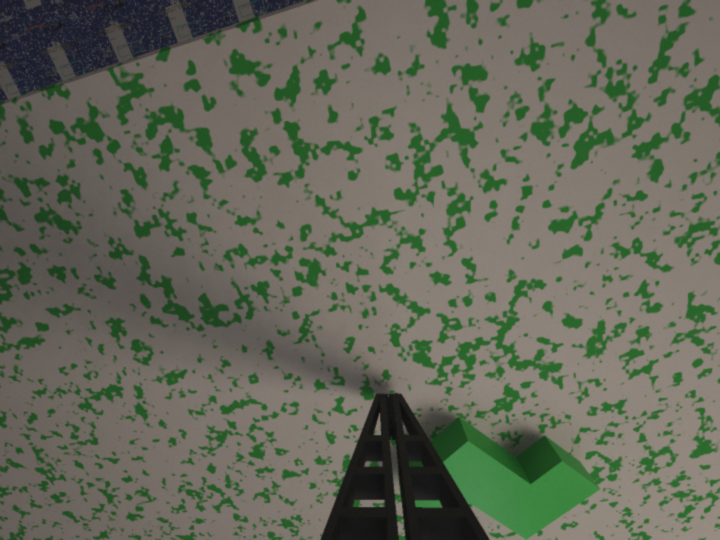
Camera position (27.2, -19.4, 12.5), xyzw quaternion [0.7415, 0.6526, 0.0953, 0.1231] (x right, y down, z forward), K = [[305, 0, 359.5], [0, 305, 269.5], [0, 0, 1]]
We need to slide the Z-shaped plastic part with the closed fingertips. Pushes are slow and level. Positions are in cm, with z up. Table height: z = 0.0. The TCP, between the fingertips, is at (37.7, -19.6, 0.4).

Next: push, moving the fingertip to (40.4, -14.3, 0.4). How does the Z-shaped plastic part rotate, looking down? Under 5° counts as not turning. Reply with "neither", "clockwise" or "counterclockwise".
clockwise
